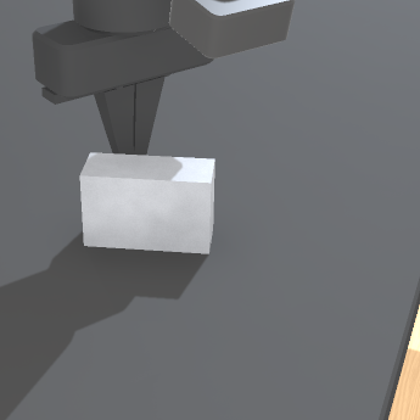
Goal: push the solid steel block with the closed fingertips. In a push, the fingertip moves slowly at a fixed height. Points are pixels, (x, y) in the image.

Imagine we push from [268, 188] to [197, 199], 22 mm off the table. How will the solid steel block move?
It slides along with almost no turn.
